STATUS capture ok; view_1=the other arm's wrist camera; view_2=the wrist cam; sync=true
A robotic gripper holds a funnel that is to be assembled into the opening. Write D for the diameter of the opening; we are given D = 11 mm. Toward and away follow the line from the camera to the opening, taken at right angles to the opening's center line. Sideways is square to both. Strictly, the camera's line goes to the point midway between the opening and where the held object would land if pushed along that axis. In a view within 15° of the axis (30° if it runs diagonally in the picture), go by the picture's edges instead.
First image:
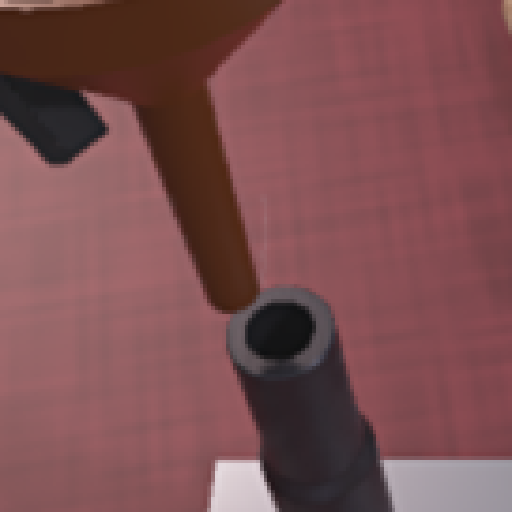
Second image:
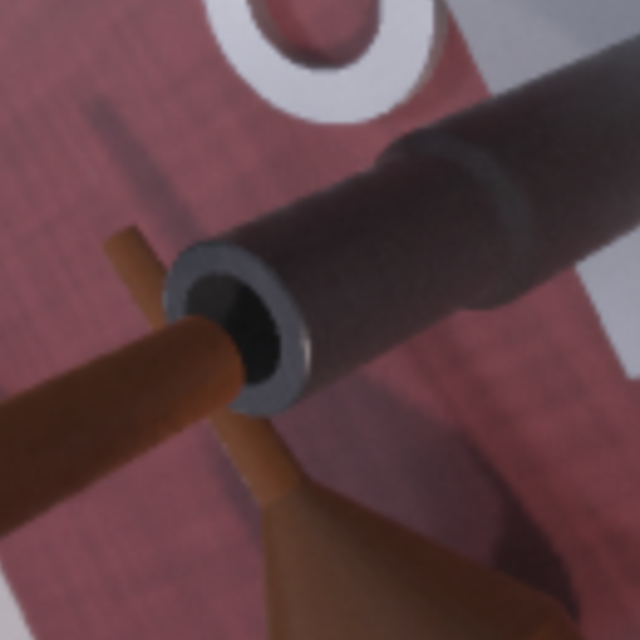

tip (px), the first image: (232, 291)
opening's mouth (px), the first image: (279, 330)
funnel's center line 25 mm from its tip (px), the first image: (201, 193)
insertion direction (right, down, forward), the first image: [0.01, 0.57, 0.82]
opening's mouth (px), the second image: (231, 329)
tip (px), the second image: (206, 359)
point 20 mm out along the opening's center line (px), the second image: (96, 396)
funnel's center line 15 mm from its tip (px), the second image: (96, 416)
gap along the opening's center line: 10.7 mm
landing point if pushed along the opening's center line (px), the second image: (275, 324)
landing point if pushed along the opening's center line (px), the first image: (245, 327)
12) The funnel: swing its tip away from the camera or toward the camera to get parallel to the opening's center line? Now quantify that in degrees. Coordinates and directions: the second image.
away, 1°
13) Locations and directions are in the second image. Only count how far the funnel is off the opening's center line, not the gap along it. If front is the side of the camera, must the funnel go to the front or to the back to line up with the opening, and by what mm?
To the back, 5.2 mm.
